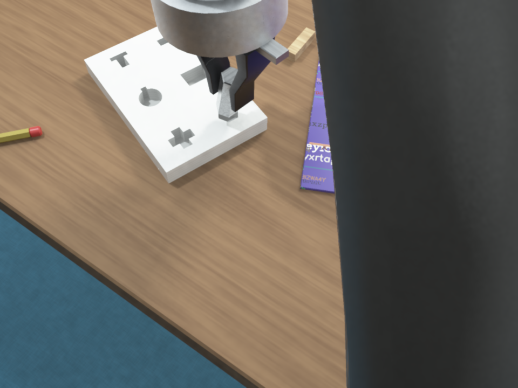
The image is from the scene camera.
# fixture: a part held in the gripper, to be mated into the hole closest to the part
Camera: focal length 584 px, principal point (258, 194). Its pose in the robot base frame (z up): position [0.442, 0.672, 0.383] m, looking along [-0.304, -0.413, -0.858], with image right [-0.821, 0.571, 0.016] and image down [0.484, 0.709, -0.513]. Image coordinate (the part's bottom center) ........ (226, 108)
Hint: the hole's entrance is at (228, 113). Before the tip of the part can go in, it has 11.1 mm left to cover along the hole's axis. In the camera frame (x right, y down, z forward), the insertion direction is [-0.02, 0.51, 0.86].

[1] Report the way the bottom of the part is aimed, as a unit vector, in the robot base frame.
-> [0.04, -0.19, -0.98]

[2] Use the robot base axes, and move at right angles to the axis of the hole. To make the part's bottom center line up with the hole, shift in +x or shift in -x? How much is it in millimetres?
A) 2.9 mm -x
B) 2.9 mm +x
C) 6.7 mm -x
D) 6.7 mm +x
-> A

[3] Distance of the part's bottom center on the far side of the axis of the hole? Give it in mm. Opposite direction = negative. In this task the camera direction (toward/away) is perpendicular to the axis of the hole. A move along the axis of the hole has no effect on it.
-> -4.0

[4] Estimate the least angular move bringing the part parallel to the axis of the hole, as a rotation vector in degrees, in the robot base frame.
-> [11, 2, 0]

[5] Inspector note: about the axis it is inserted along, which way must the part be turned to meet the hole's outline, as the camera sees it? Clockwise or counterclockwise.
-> clockwise

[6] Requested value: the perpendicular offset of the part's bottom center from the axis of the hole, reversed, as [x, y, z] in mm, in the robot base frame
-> [-2.9, -2.9, 0.0]

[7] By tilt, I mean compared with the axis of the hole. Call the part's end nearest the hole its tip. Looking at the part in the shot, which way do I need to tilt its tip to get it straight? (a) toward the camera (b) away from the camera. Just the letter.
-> a

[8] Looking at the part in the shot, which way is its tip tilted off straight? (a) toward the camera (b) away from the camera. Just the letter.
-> b

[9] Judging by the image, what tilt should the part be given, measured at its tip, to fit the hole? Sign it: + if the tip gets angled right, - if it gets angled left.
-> 7.3°

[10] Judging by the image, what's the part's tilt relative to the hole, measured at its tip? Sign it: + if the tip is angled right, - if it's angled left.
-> -7.3°

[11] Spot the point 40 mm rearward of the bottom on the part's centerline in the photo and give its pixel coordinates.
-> (232, 79)

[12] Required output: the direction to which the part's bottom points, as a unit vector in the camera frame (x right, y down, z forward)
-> [-0.15, 0.39, 0.91]

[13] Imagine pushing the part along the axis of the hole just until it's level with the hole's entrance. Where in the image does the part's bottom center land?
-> (227, 117)
